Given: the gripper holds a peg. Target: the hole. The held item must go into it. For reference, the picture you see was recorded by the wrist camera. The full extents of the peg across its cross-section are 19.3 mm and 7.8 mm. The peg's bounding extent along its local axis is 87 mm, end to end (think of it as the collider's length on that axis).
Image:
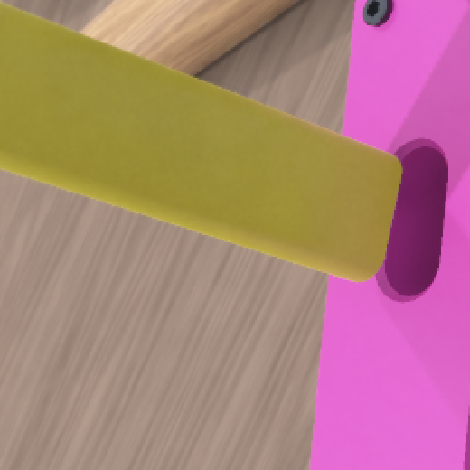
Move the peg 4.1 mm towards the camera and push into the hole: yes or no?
No. Swing the peg's back end 8° down in the image and 3° away from the camera, pivoting on its tip. Then make that move, and guide it straight in.
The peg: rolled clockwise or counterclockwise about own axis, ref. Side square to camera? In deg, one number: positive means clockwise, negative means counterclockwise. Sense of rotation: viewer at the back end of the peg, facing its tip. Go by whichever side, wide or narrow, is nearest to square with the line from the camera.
-17
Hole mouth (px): (410,220)
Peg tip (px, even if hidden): (374,219)
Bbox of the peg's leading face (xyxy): [349, 160, 400, 277]
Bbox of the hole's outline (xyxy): [379, 145, 442, 294]
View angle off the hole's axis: 46°
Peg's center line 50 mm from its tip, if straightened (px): (67,173)
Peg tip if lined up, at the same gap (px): (396,218)
